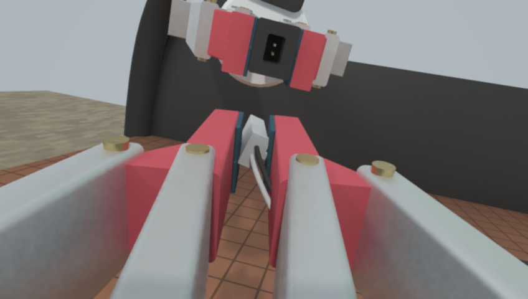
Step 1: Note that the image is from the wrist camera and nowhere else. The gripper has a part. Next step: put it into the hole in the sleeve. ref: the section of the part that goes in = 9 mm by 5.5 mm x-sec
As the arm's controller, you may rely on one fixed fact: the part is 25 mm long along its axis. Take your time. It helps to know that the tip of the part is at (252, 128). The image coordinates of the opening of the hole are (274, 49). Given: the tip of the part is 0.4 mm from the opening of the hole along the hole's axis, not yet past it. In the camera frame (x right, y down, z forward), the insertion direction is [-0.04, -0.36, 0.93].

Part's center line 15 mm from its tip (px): (253, 140)
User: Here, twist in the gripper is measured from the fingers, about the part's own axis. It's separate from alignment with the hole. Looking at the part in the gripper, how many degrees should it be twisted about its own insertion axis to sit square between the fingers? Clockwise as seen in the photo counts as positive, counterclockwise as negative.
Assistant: -21°
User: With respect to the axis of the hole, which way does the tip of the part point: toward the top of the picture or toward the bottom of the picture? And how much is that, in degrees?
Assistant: 1° down
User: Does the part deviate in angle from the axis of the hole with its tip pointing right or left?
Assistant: Left
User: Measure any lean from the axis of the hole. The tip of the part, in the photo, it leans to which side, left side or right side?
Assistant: left
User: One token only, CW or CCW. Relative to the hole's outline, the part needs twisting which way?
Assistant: CCW
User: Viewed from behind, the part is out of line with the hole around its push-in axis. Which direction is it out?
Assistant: Clockwise
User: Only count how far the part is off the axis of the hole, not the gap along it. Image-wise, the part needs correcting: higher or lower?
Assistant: Higher
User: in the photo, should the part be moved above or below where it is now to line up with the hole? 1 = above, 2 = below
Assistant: 1
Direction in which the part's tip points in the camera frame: [-0.08, -0.34, 0.94]
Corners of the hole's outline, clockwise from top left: (268, 33), (286, 37), (279, 66), (262, 62)
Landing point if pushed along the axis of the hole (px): (252, 127)
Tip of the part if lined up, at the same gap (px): (274, 50)
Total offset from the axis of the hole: 28.3 mm
